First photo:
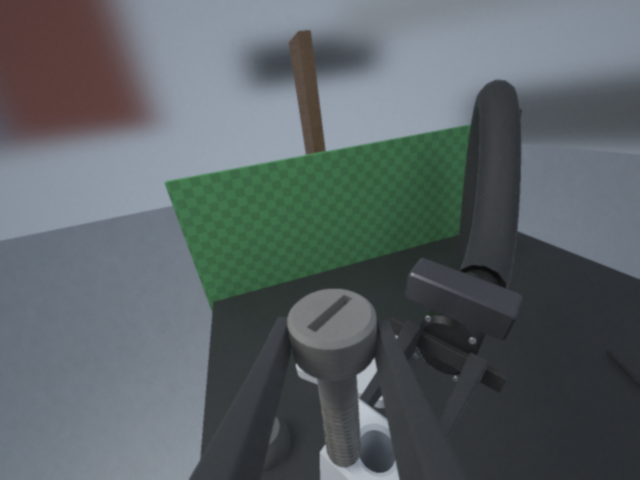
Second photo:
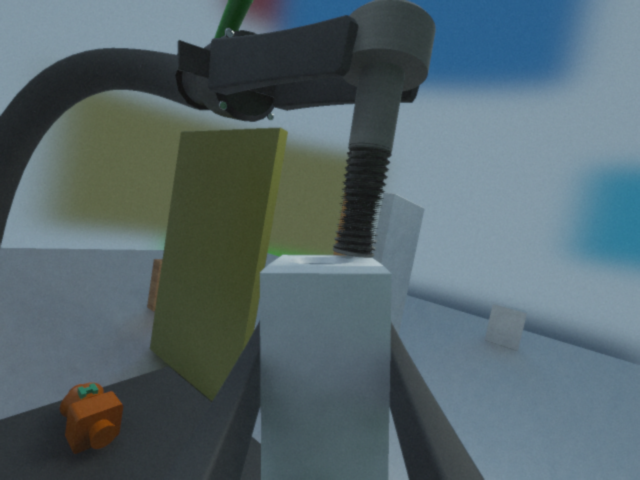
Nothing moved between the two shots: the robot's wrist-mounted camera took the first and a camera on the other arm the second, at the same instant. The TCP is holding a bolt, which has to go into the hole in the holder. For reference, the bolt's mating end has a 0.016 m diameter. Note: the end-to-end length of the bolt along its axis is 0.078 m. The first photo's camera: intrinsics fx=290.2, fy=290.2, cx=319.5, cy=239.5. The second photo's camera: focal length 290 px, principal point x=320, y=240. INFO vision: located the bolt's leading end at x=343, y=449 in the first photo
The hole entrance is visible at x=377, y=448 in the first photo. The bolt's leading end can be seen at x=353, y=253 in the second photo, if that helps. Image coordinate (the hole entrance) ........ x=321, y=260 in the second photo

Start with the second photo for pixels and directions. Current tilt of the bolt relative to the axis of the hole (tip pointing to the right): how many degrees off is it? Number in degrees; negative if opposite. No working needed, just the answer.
-8

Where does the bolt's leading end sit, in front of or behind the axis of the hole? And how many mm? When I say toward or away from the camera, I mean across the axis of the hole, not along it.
11 mm behind

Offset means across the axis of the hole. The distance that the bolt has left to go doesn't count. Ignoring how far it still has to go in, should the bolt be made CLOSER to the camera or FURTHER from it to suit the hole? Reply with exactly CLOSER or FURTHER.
CLOSER

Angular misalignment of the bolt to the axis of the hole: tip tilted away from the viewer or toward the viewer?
away
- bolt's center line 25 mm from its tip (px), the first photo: x=340, y=413
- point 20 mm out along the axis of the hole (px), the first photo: x=381, y=426
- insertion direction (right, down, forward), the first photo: [0.01, 0.84, 0.54]
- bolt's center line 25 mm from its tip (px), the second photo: x=364, y=185
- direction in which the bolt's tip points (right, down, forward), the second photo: [-0.15, 0.98, 0.10]
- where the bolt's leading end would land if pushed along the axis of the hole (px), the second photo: x=353, y=257
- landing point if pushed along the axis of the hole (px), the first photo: x=343, y=450
